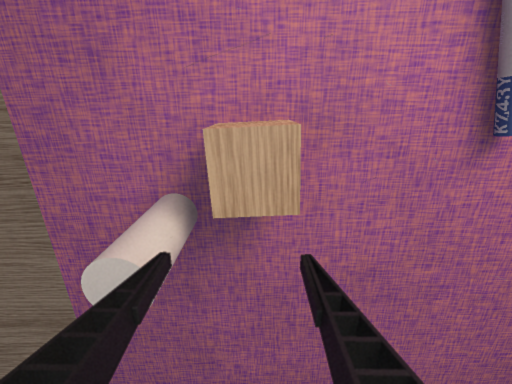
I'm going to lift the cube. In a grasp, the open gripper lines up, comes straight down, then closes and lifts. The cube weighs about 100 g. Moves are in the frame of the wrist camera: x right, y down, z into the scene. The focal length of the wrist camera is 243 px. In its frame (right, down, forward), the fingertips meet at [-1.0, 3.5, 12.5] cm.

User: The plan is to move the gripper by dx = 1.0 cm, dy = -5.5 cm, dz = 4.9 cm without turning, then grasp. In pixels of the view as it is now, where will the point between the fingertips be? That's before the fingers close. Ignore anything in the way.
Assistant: [254, 163]

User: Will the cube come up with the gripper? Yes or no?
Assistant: Yes

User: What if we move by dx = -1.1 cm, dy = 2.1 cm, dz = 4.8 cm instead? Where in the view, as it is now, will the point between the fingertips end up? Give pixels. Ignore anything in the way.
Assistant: [225, 270]

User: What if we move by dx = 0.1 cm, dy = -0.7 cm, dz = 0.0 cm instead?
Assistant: [236, 245]

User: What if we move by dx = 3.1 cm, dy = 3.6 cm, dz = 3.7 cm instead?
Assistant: [287, 298]

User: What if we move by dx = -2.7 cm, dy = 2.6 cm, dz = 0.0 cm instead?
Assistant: [182, 311]

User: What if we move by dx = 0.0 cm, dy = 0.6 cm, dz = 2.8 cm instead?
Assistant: [239, 256]

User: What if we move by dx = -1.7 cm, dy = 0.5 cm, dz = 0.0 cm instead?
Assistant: [201, 270]

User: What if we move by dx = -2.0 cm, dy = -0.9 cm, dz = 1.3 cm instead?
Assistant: [202, 236]

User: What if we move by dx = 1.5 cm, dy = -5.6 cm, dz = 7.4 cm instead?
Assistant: [261, 166]
